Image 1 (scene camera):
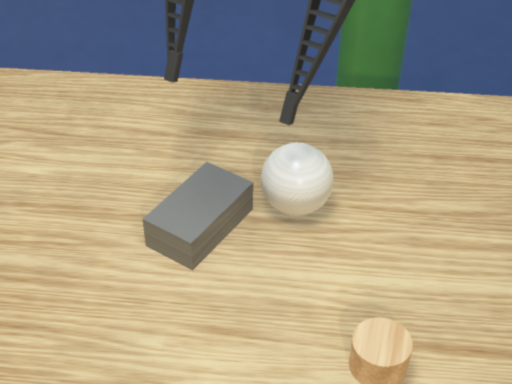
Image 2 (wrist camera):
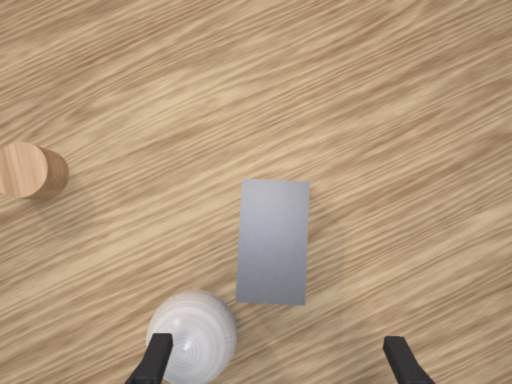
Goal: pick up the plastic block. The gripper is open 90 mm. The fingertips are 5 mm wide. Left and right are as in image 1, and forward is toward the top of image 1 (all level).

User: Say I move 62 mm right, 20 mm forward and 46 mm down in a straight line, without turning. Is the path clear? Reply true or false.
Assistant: true
